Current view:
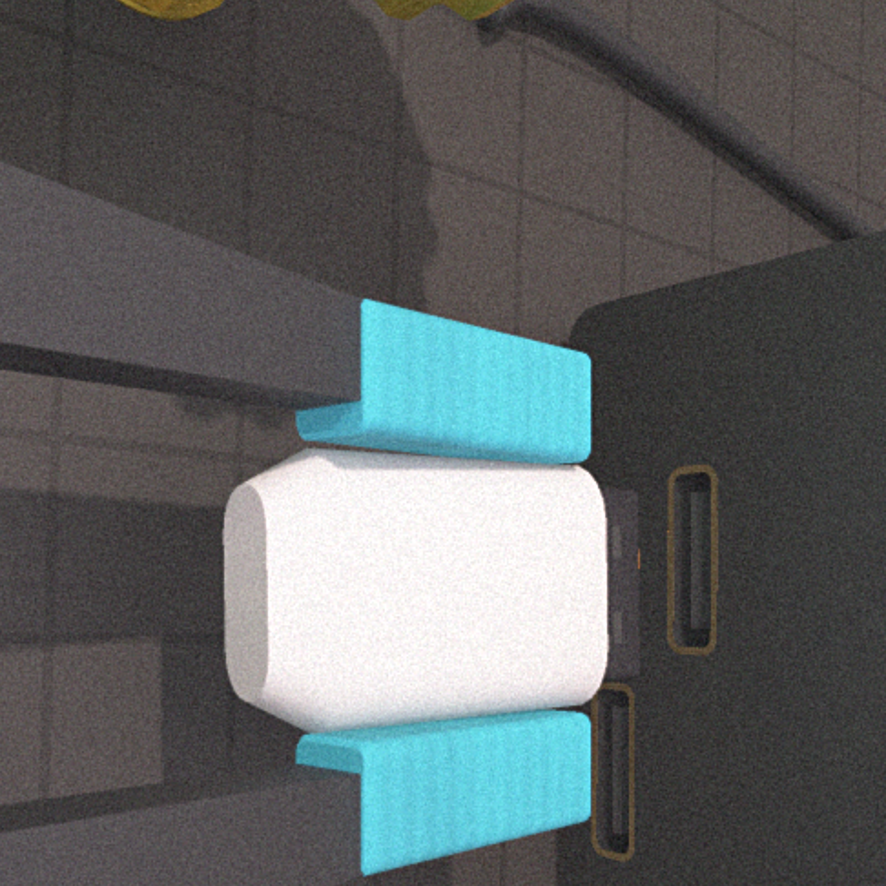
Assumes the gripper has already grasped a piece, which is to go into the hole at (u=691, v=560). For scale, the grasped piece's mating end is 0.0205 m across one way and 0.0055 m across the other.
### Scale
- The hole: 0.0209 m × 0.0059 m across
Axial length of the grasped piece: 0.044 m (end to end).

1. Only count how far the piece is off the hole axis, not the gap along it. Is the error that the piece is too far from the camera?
No
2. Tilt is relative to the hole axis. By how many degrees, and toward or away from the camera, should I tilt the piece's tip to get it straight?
2 degrees, away from the camera.
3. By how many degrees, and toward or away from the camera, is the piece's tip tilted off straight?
2 degrees, toward the camera.
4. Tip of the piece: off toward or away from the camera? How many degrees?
Toward, 2°
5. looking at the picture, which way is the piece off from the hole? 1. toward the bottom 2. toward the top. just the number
1
